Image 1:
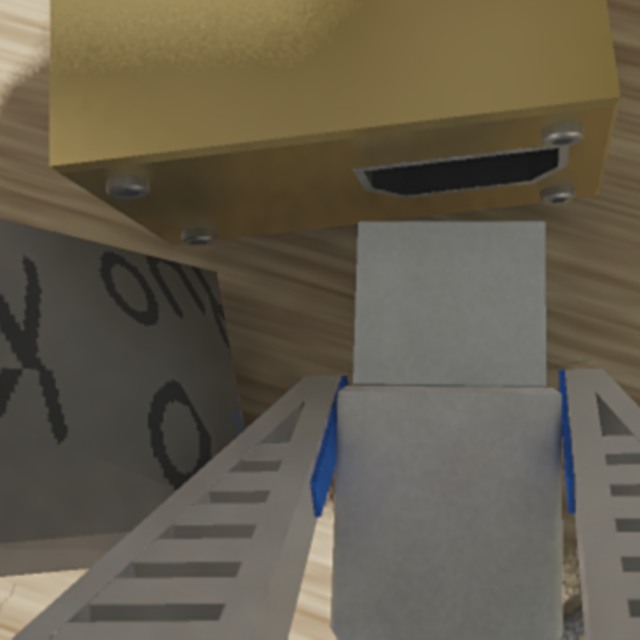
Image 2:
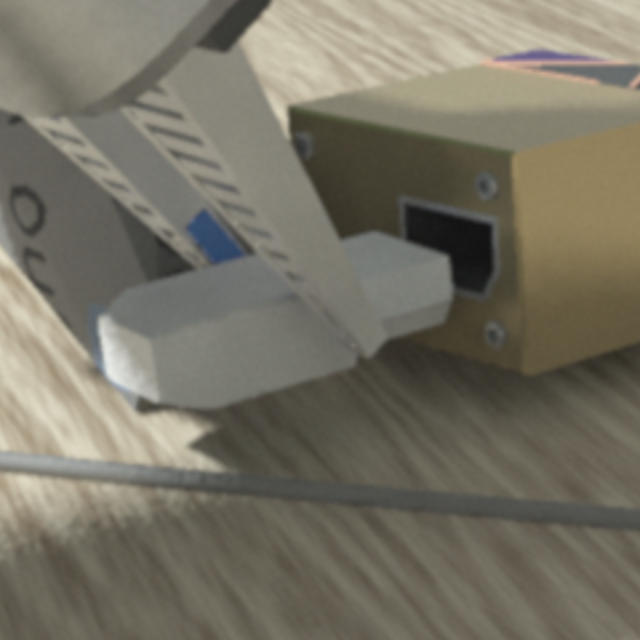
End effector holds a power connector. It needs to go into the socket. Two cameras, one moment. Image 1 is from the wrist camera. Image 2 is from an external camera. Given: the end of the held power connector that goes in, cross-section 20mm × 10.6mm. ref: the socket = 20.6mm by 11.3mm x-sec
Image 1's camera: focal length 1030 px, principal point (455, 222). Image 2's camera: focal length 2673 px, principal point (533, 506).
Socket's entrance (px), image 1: (464, 174)
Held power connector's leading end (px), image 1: (454, 229)
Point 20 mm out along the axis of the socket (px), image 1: (484, 356)
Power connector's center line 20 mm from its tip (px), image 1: (452, 411)
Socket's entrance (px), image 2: (449, 249)
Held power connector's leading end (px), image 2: (416, 277)
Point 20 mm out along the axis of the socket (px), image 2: (342, 278)
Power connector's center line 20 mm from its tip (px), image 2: (298, 311)
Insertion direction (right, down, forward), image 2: [0.75, -0.26, 0.61]
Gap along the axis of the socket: 5.2 mm
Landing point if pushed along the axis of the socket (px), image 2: (442, 270)
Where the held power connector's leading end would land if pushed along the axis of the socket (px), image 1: (450, 185)
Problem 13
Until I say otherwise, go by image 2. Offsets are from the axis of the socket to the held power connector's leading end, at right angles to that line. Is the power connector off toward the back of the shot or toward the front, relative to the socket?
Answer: Toward the back
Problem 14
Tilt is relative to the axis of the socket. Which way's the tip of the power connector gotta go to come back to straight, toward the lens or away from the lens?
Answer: Away
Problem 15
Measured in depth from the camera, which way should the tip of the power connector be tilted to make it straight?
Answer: Away from the camera
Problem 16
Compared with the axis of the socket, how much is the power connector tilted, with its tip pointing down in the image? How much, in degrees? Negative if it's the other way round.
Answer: -1
